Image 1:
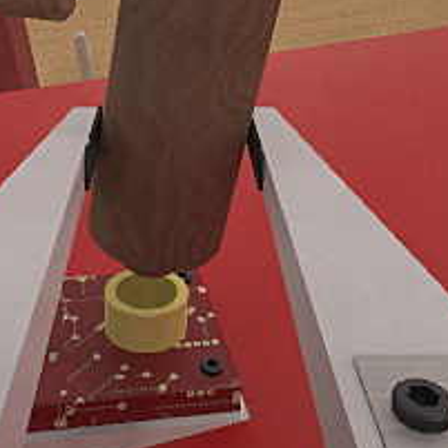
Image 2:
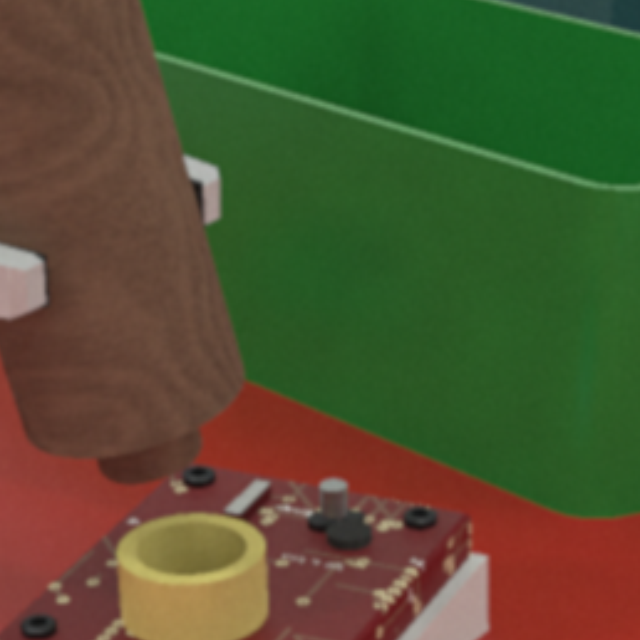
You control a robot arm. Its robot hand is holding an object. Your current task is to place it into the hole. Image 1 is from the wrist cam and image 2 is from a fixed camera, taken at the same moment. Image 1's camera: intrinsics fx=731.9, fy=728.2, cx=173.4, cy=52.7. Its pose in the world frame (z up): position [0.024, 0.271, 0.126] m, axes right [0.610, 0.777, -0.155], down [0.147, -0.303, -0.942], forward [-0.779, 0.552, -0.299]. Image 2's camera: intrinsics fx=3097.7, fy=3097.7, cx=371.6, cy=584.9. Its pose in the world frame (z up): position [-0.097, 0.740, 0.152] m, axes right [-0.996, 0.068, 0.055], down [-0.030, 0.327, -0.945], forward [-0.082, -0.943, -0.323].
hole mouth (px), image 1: (146, 290)
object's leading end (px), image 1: (149, 256)
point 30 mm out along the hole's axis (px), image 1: (150, 175)
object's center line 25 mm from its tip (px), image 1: (167, 165)
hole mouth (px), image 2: (191, 548)
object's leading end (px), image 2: (152, 458)
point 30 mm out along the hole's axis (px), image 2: (178, 344)
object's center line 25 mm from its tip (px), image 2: (101, 291)
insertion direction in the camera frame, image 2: [0.02, 0.87, 0.49]
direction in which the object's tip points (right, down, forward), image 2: [0.23, 0.84, 0.49]
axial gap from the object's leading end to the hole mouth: 12 mm
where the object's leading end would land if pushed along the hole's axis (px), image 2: (157, 539)
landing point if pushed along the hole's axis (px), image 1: (147, 303)
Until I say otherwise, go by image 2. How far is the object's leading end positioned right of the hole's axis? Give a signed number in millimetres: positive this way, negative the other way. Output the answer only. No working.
-4
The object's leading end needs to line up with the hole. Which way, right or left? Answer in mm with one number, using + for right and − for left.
4
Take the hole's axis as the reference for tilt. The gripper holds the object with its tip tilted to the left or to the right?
The tip is tilted to the right.
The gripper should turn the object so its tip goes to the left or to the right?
So the tip goes to the left.
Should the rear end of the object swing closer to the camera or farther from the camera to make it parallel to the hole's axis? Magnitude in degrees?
0°
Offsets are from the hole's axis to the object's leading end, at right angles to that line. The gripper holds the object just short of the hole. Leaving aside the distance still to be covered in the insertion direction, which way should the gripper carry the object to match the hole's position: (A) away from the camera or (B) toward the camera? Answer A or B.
B
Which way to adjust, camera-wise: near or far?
Near.
